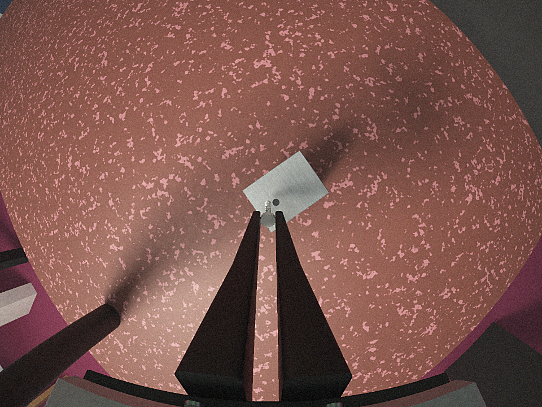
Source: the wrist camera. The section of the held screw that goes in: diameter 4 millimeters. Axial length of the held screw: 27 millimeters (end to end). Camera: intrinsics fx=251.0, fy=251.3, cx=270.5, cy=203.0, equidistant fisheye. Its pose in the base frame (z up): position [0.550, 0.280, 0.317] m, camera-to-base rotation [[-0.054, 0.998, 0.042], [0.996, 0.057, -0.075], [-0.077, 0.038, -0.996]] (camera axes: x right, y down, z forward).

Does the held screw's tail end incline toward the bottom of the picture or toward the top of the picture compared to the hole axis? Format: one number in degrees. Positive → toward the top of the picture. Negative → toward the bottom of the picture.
-23.0
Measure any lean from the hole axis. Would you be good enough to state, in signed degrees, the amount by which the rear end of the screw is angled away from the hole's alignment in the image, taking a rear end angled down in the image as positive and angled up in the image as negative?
+23.0°
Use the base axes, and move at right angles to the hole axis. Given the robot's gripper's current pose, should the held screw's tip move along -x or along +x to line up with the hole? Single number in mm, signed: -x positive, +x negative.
0
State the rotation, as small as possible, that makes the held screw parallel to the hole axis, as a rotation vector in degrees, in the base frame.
[5, -23, 0]
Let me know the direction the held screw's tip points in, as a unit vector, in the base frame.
[-0.39, -0.09, -0.92]
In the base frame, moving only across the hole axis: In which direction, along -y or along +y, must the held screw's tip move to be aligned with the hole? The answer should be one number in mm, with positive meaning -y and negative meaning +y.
-5
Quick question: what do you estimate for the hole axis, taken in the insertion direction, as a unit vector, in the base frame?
[0.00, 0.00, -1.00]
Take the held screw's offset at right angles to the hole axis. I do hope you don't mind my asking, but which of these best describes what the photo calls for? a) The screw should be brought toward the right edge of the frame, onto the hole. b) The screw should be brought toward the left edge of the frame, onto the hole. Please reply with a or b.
a
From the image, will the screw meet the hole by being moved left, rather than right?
No
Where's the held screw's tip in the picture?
(268, 202)
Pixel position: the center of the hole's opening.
(275, 202)
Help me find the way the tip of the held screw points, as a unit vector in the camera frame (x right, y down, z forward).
[0.00, -0.43, 0.90]
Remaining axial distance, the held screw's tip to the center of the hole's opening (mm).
Unclear from nearly end-on: about 0 to 19 mm. A look from the side would settle it.
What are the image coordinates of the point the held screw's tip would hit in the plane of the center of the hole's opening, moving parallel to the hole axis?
(269, 202)
